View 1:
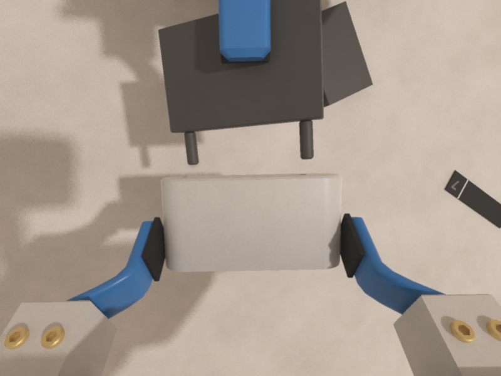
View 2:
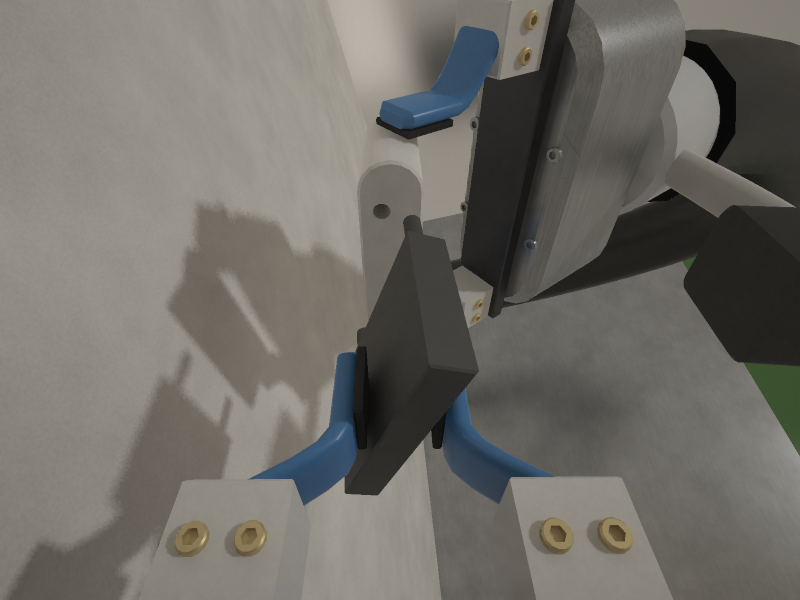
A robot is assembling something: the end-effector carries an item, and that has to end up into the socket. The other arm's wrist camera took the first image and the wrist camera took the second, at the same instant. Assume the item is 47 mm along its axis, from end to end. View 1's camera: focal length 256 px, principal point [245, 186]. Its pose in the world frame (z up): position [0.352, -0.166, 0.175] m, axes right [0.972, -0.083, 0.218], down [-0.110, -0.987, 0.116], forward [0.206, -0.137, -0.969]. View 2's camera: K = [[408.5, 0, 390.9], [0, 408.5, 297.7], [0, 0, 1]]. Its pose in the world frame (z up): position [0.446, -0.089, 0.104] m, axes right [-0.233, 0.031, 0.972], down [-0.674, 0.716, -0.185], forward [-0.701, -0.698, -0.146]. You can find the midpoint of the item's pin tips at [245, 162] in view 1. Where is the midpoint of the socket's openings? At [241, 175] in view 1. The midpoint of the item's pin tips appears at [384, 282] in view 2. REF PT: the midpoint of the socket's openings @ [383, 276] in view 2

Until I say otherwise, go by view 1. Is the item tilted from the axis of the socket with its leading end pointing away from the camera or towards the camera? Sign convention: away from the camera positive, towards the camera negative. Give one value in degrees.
+4

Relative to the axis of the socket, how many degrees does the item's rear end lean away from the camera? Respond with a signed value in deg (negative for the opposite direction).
-4

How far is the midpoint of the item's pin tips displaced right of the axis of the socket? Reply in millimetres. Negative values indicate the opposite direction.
+1.7

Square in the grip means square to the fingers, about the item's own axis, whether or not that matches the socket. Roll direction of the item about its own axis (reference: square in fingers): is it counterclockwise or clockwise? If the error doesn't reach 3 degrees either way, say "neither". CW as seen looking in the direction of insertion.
Clockwise

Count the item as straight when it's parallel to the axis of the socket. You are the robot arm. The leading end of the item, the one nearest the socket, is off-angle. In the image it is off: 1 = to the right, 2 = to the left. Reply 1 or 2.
1

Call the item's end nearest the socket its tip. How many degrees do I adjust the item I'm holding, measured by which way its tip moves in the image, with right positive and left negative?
-3°

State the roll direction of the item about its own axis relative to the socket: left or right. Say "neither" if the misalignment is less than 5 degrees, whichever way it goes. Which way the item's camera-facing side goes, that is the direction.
Left

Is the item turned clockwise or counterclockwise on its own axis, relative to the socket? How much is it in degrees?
Clockwise, 19 degrees
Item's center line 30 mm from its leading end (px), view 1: [238, 70]
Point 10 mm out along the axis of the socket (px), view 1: [240, 147]
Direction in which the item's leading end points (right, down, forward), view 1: [0.08, 0.98, 0.17]
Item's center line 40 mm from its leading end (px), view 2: [395, 415]
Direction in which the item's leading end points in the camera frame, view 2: [-0.07, -0.71, 0.70]
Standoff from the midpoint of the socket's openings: 4.8 mm
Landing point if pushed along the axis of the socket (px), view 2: [384, 271]
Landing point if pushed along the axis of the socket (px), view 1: [246, 175]

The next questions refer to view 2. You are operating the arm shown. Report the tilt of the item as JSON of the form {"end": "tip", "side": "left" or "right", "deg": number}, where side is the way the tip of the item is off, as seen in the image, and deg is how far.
{"end": "tip", "side": "left", "deg": 4}

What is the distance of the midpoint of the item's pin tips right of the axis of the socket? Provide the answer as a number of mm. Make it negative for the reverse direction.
+0.4
